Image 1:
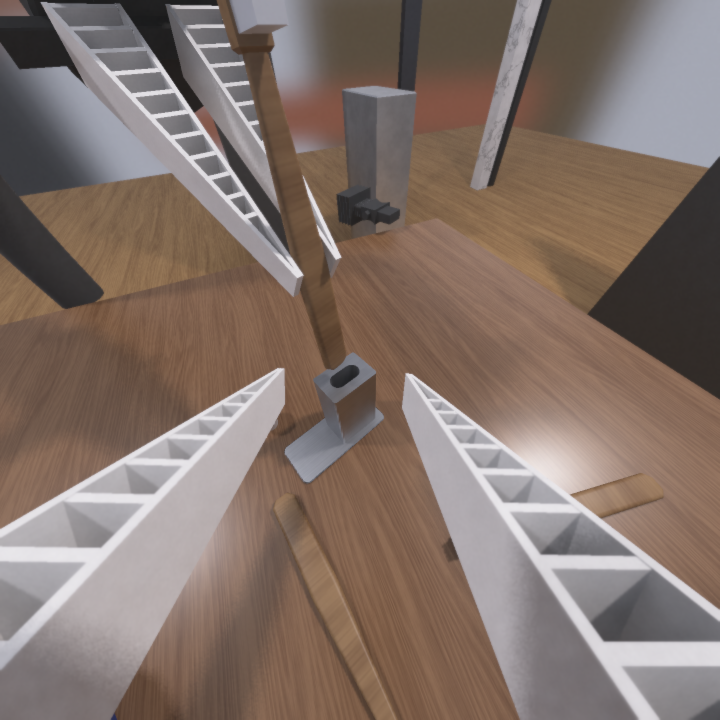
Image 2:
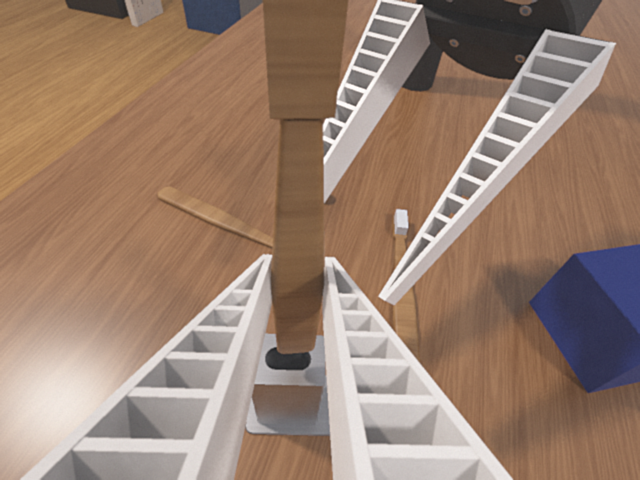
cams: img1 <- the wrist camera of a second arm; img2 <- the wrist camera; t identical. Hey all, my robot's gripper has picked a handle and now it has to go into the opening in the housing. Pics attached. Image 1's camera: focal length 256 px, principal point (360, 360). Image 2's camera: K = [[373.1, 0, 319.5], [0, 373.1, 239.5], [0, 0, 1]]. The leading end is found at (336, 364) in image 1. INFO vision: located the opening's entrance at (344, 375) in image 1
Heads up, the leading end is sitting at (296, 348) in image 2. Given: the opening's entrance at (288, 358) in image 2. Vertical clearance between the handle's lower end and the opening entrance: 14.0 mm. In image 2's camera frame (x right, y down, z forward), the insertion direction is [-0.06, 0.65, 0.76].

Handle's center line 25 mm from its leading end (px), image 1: (328, 333)
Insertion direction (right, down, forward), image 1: [0.04, 0.63, 0.77]
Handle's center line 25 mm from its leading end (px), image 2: (296, 328)
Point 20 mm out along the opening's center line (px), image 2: (287, 339)
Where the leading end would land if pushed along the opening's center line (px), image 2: (295, 361)
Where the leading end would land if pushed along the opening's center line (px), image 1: (339, 377)
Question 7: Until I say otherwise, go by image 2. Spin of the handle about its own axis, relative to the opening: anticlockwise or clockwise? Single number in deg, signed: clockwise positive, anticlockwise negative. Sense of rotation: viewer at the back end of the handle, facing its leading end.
-7
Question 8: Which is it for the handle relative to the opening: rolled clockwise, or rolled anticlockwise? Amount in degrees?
7 deg anticlockwise
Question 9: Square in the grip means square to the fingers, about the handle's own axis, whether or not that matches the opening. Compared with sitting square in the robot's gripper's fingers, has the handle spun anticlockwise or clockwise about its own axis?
Anticlockwise
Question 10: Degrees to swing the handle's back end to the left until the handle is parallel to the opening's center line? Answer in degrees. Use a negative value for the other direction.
0
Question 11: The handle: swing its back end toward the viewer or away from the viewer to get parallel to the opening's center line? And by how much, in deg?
6 deg away
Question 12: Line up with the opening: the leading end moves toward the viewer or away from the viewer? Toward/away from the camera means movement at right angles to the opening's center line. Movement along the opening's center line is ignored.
Away
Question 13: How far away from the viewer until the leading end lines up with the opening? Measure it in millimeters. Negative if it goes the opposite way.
1.6
